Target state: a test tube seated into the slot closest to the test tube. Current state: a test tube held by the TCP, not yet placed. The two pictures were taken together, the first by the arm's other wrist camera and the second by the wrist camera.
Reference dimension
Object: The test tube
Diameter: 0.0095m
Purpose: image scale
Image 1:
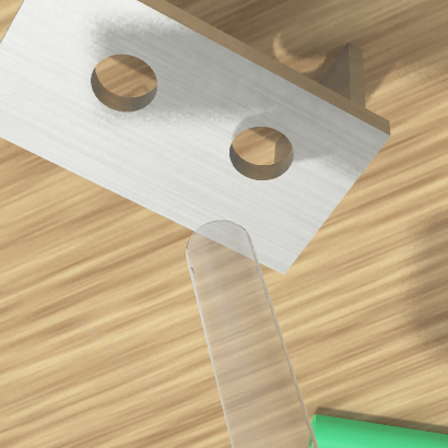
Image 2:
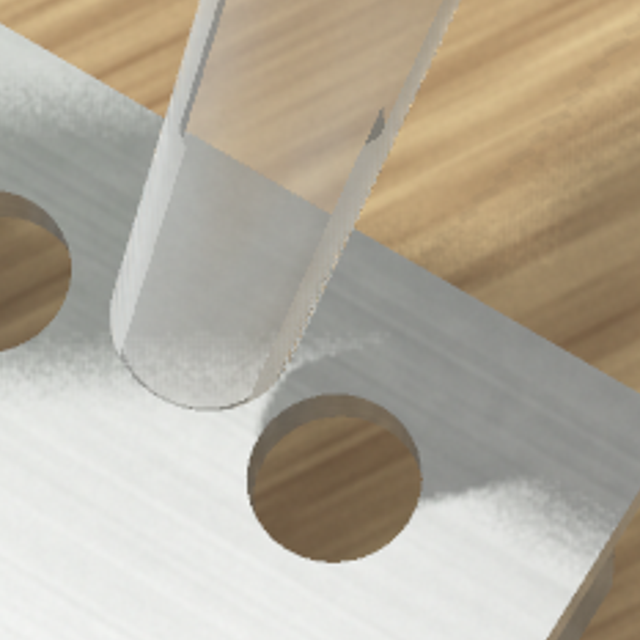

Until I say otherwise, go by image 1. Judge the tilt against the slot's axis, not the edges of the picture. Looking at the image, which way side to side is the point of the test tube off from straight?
Left

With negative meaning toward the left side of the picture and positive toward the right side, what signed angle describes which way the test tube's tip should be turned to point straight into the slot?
+13.1°

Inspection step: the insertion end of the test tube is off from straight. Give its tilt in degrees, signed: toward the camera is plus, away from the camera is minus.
-2.9°

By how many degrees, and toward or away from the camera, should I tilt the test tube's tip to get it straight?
2.9 degrees, toward the camera.
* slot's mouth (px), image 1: (261, 153)
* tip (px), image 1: (217, 245)
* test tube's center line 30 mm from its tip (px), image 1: (257, 386)
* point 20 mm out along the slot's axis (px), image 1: (255, 229)
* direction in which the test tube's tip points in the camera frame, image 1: [-0.23, -0.49, 0.84]
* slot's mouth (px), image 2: (334, 477)
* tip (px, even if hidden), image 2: (201, 328)
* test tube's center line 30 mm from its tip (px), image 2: (295, 82)
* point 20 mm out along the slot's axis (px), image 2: (309, 369)
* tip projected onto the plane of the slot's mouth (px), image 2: (246, 466)
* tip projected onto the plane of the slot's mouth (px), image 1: (229, 150)

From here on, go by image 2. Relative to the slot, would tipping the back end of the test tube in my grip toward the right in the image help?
No
